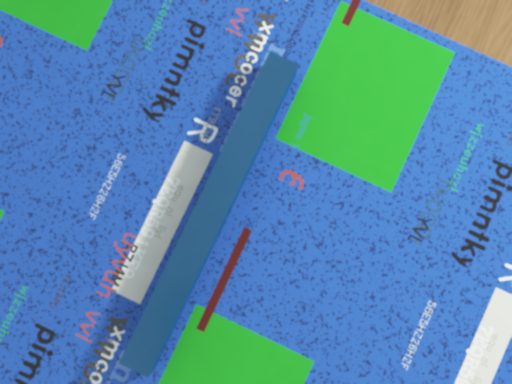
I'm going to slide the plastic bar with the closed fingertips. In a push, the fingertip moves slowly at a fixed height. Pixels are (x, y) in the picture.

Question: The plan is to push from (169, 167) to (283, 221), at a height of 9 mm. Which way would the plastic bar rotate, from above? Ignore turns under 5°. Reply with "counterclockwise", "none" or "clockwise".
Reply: clockwise
